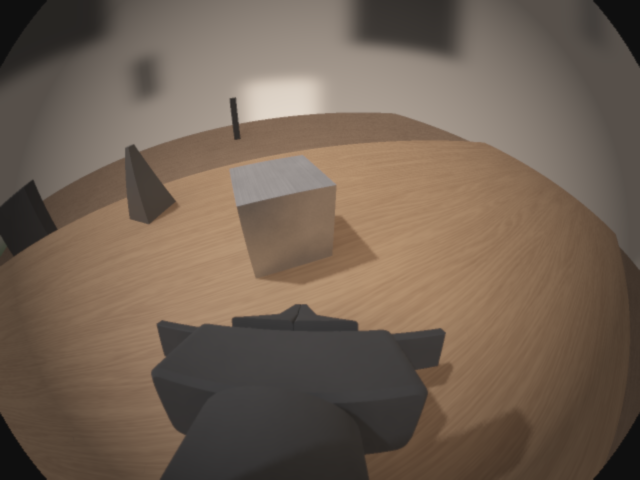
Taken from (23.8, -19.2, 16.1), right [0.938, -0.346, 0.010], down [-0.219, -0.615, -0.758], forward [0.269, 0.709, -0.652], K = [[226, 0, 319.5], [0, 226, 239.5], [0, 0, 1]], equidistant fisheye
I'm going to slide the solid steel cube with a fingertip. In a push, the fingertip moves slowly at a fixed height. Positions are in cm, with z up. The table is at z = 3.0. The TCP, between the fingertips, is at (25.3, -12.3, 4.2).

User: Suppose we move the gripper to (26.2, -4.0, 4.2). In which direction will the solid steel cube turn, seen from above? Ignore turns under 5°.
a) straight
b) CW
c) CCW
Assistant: a

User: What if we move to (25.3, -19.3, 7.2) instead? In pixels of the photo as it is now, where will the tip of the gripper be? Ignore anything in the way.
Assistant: (357, 422)

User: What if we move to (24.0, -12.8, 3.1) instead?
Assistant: (283, 334)
